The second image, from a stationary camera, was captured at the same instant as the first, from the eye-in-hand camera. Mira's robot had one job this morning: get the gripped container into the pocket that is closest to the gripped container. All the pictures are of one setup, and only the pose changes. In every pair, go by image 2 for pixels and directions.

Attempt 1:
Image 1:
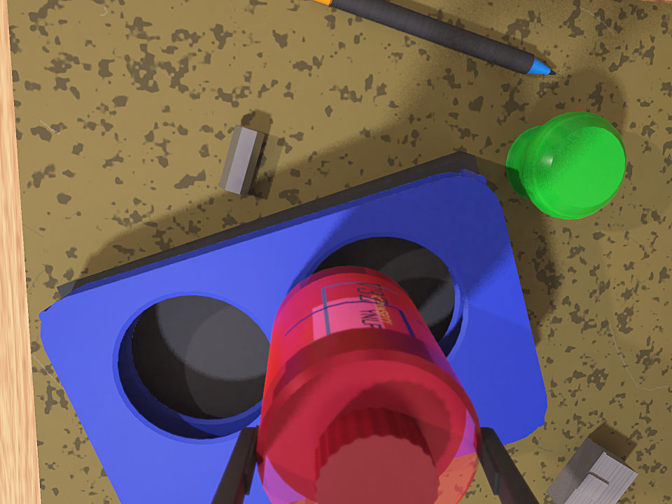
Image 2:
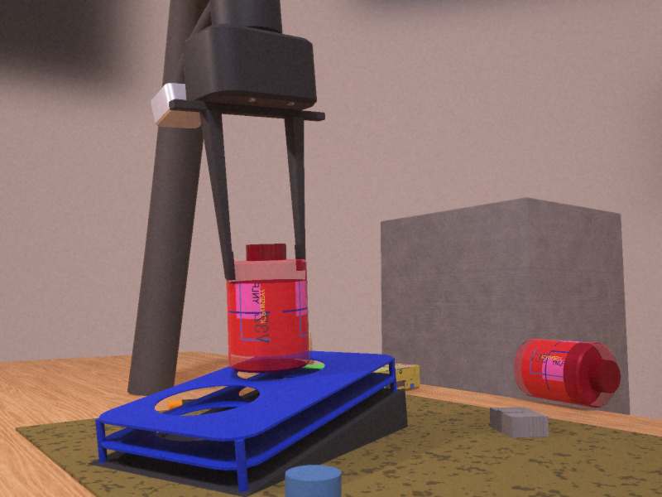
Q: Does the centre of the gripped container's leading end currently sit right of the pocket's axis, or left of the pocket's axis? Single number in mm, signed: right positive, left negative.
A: -9
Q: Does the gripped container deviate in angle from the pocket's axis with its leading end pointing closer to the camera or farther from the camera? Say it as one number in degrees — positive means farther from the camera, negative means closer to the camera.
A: -2
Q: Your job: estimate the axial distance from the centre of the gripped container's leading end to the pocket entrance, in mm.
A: 6 mm

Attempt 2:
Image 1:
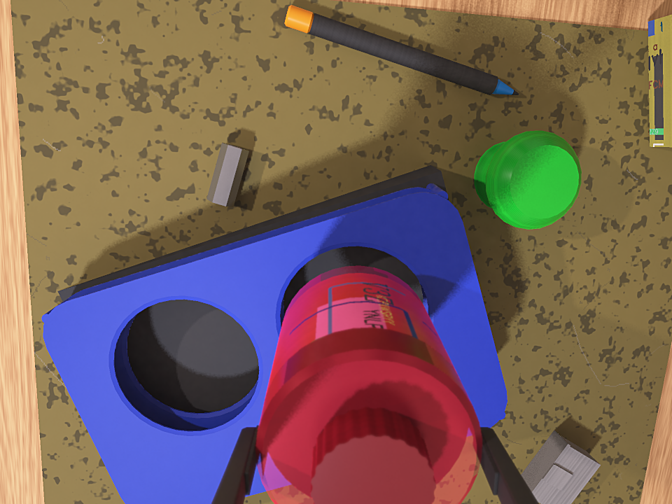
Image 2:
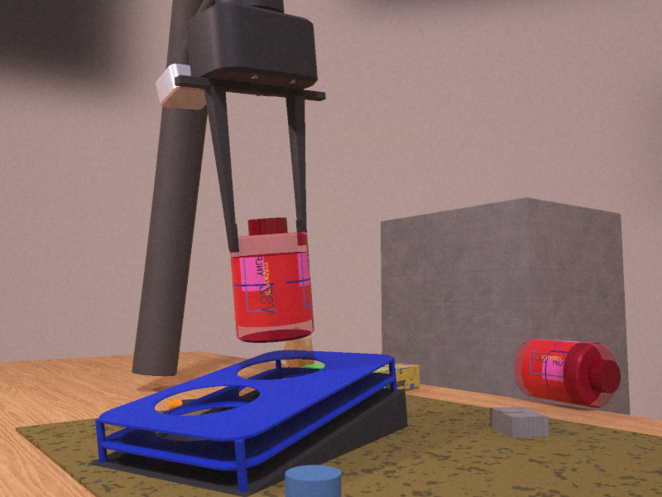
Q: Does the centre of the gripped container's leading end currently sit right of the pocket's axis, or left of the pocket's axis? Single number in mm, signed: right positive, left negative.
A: -2
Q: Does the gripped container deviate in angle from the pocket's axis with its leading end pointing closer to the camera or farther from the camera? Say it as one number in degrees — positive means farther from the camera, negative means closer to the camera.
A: 0
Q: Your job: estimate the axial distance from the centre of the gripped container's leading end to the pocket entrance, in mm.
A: 25 mm
